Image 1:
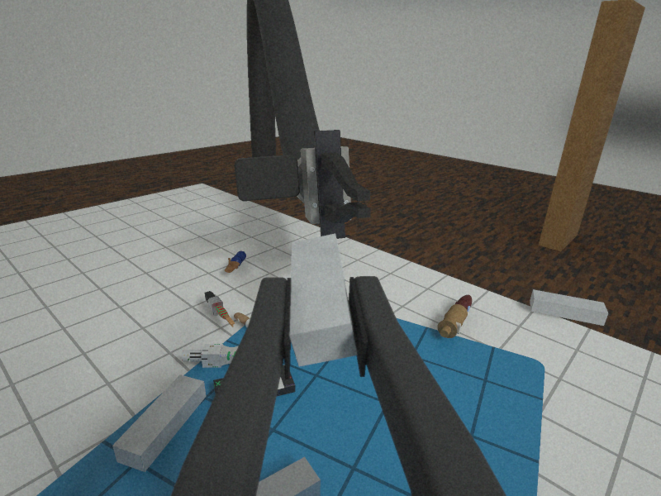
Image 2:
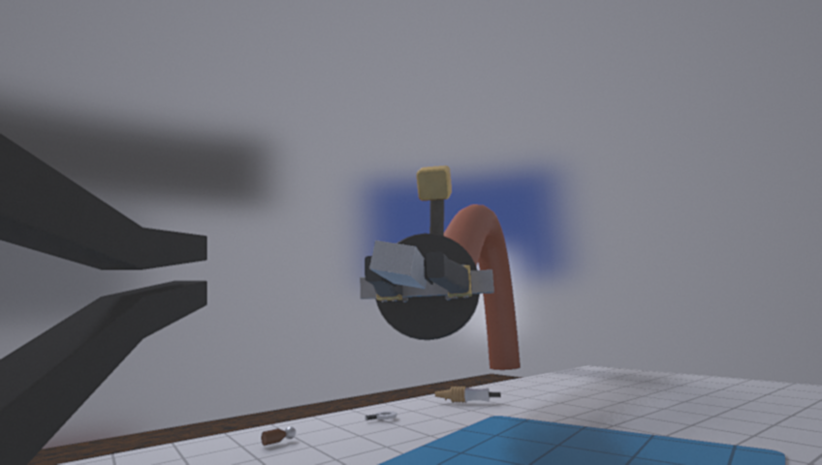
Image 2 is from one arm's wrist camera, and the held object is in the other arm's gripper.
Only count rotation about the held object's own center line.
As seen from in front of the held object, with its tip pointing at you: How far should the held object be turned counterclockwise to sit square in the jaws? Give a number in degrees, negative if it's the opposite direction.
13
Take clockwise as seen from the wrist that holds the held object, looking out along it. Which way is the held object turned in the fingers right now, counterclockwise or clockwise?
Counterclockwise
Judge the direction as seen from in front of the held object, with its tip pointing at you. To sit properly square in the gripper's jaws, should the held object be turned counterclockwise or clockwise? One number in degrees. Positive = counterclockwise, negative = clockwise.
13
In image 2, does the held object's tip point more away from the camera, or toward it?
Toward
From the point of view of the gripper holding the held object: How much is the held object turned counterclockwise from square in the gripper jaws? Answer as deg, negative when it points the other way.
13
